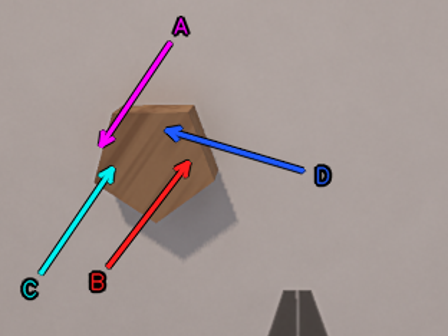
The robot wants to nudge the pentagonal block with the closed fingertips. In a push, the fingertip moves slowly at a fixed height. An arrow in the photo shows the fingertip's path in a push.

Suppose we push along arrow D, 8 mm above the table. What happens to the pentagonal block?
It slides, and turns counterclockwise by about 20° (seen from above).
